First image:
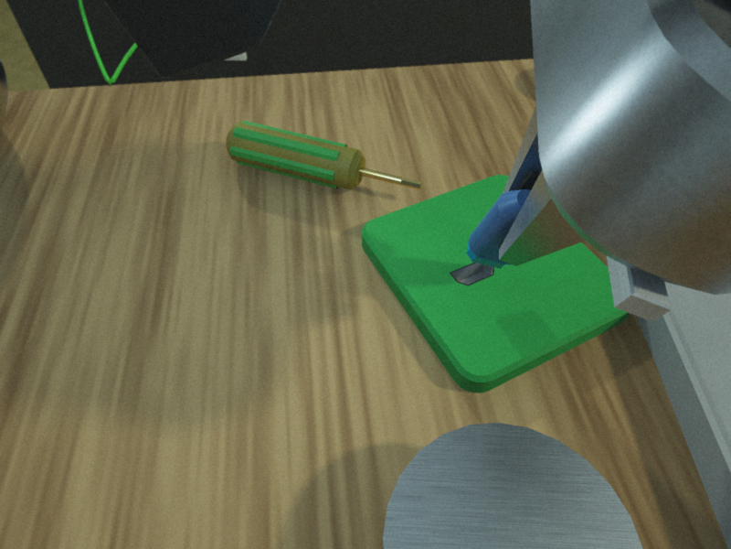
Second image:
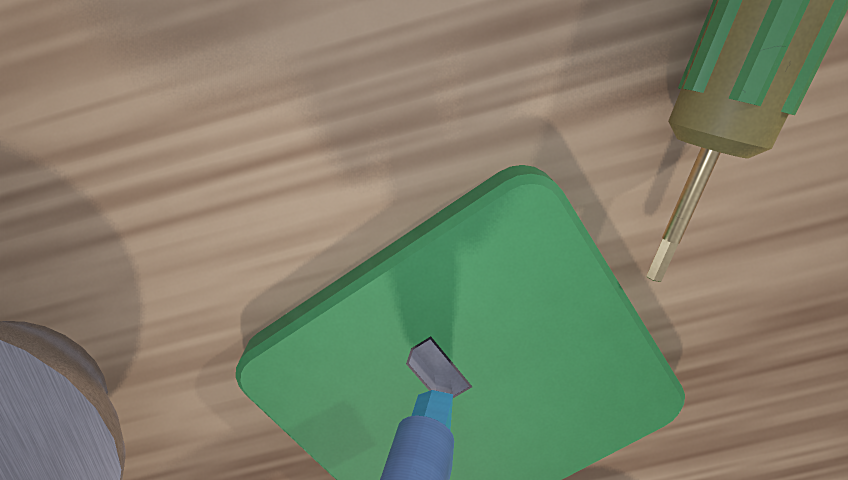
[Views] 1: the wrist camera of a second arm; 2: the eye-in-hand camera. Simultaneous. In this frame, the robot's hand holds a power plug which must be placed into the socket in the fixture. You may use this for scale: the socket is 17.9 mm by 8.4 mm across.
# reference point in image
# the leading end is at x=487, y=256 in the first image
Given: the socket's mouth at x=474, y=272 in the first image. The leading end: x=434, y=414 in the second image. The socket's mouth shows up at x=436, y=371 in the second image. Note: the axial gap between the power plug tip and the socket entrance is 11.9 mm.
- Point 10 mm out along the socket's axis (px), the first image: x=478, y=256
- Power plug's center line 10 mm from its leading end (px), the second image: x=424, y=452
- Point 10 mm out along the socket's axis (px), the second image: x=439, y=398
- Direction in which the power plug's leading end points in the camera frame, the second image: [0.24, -0.54, 0.81]
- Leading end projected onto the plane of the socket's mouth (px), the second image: x=431, y=381
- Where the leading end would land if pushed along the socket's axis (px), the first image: x=482, y=275
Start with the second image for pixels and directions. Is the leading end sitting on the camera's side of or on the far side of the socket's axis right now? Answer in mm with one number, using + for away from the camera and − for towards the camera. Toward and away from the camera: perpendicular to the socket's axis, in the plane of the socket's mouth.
3
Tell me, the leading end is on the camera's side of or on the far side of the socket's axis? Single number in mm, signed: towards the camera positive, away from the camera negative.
-3
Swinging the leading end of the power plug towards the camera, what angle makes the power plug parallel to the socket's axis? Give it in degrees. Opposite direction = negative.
-10
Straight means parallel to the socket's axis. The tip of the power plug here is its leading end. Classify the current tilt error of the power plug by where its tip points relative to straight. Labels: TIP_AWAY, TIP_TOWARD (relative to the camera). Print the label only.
TIP_TOWARD
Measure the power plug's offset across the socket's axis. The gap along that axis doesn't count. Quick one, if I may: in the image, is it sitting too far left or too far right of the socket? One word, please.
left
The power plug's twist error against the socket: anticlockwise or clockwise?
The twist error is clockwise.
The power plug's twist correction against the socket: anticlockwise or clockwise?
The twist correction is anticlockwise.
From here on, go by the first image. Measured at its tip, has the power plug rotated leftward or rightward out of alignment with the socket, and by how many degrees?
Leftward, 14°
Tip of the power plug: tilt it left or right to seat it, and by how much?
Right by 14°
